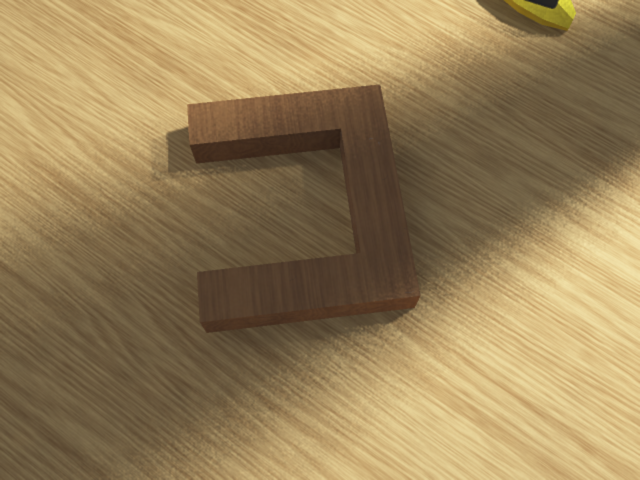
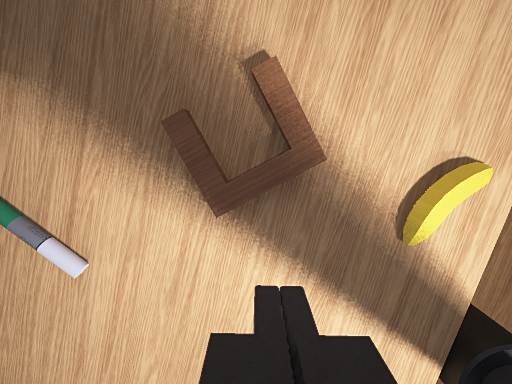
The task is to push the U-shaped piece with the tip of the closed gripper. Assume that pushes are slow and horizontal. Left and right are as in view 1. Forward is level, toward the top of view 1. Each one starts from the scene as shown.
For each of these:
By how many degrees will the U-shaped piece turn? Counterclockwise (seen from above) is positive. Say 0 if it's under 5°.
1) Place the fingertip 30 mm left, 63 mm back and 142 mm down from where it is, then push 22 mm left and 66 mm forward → 0
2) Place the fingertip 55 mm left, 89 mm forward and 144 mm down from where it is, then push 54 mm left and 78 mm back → 35
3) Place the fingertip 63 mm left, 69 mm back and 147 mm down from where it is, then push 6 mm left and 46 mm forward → -11
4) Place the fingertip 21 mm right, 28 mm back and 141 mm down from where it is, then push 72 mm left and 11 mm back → -29
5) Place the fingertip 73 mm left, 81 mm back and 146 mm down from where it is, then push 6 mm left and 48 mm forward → -11
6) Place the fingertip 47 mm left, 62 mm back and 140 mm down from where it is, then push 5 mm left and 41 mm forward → 0
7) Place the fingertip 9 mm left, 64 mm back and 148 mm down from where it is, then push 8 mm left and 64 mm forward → 24
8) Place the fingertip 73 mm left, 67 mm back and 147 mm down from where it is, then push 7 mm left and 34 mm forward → -12
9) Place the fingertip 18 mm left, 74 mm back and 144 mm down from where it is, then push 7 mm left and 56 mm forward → 12
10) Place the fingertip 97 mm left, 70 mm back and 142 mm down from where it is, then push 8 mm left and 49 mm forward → -23
